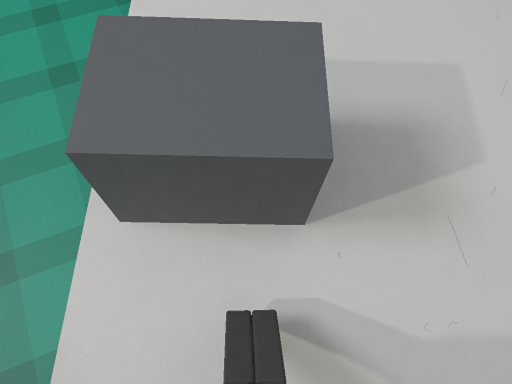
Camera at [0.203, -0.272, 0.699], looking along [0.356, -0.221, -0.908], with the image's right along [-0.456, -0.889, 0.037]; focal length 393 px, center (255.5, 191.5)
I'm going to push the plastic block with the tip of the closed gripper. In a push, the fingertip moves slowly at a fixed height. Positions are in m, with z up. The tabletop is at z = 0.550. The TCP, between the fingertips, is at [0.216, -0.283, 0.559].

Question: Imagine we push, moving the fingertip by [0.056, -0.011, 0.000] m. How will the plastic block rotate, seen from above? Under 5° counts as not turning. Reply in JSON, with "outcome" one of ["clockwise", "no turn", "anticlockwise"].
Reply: {"outcome": "no turn"}

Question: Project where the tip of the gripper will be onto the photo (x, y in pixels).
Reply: [213, 174]
